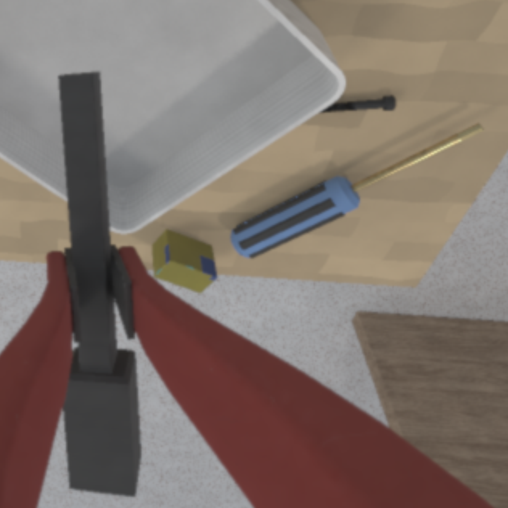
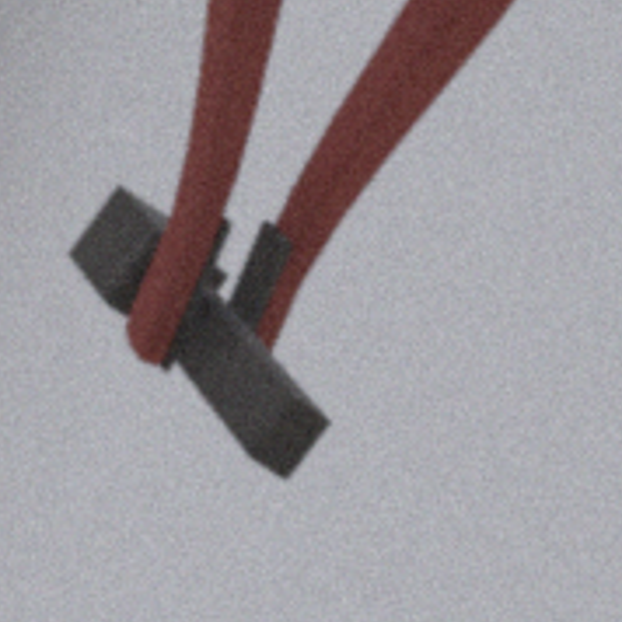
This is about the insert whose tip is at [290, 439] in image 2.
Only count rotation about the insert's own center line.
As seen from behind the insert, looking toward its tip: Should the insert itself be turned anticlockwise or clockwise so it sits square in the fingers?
clockwise
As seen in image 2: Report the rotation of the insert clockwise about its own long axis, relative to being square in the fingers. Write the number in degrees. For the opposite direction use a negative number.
14.4
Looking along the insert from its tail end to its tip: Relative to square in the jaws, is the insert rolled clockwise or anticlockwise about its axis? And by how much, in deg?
anticlockwise, 14.4°
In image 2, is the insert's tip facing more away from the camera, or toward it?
toward
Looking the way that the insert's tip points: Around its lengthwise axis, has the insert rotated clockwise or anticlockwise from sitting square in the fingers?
anticlockwise
